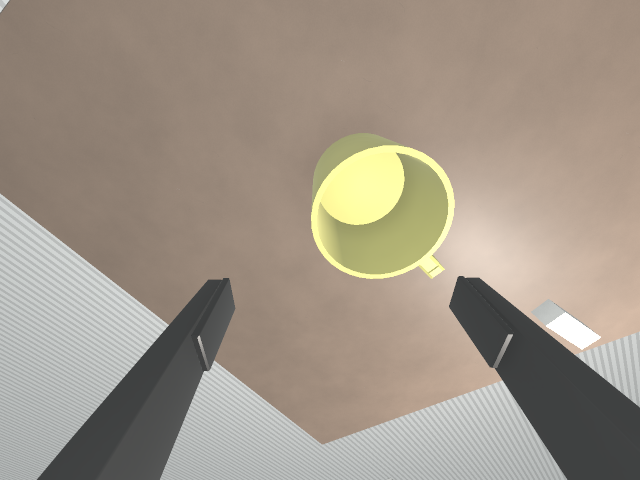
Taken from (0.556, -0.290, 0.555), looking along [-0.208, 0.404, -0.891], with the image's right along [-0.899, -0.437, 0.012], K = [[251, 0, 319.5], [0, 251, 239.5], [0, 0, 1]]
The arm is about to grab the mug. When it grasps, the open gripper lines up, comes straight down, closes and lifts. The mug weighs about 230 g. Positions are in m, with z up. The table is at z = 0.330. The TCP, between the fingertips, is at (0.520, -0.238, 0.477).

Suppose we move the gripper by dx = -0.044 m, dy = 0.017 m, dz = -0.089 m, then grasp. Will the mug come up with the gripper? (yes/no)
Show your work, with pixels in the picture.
Open fingertips: (316, 254) and (427, 253)
Their height above the table: 0.057 m
Way in: a finger hits the mug at (439, 267).
Answer: no

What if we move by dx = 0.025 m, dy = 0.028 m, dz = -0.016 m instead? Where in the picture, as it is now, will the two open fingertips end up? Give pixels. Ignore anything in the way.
(174, 297) and (356, 295)

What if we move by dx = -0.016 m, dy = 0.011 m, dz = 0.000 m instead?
(262, 325) and (465, 323)

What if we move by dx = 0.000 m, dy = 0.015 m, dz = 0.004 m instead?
(219, 325) and (433, 323)

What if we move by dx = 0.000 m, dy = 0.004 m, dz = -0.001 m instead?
(230, 299) and (445, 297)

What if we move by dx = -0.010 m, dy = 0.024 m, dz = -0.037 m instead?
(257, 287) and (409, 286)

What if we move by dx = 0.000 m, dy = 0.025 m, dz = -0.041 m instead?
(241, 278) and (389, 277)

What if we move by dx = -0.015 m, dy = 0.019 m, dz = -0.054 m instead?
(272, 267) and (409, 266)

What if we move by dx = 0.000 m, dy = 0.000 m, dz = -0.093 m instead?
(271, 210) and (390, 209)
